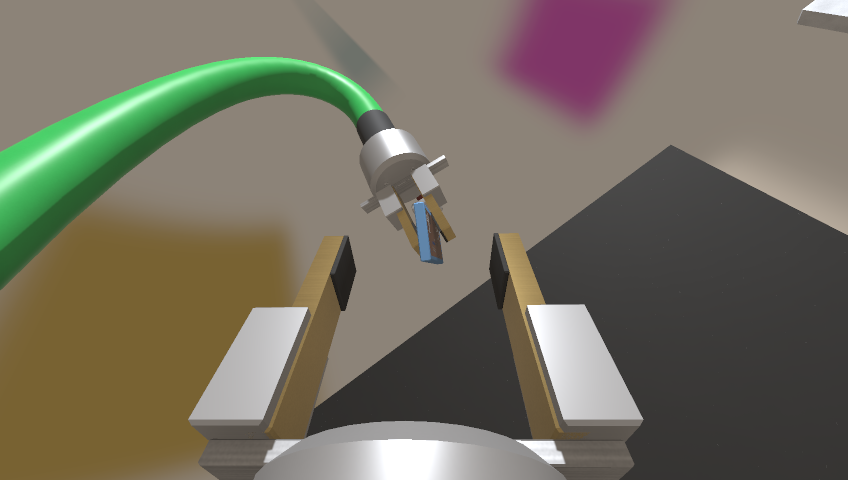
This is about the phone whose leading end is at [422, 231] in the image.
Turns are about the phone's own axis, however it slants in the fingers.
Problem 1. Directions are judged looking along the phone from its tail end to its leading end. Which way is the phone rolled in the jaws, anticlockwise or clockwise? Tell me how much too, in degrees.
21.8 degrees anticlockwise

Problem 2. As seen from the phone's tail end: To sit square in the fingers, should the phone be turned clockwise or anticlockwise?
Clockwise

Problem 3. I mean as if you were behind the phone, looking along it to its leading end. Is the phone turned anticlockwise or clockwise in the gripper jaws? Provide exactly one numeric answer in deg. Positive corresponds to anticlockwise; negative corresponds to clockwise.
21.8
